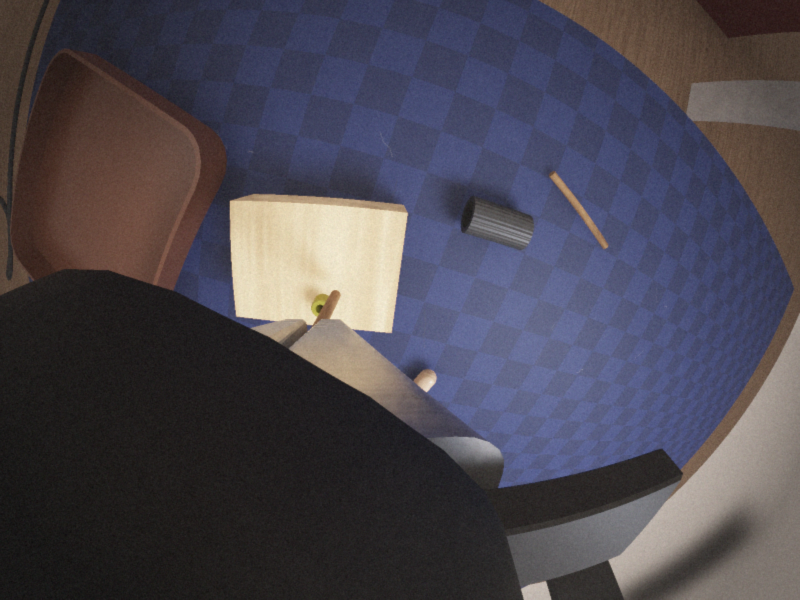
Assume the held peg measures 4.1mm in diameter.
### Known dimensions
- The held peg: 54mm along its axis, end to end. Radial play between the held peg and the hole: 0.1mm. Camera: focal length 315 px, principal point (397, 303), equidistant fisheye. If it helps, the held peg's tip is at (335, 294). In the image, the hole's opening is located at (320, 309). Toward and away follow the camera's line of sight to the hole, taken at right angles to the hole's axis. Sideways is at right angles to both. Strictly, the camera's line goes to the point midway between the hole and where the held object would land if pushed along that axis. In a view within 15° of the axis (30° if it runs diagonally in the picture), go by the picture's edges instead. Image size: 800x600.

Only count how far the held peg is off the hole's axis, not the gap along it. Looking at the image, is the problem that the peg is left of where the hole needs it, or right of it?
It's right of it.

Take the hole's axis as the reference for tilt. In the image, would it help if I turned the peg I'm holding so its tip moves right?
No

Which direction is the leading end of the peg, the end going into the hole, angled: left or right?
right

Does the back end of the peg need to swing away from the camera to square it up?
Yes

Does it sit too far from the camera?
No.

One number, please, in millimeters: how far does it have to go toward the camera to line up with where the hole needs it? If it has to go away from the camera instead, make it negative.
-9.3 mm
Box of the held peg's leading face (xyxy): [330, 289, 340, 299]
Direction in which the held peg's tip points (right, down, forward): [0.00, -0.37, 0.93]
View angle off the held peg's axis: 23 degrees
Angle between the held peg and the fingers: 2 degrees
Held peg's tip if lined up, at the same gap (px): (319, 311)
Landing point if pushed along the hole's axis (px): (336, 293)
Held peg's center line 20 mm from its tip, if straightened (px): (327, 318)
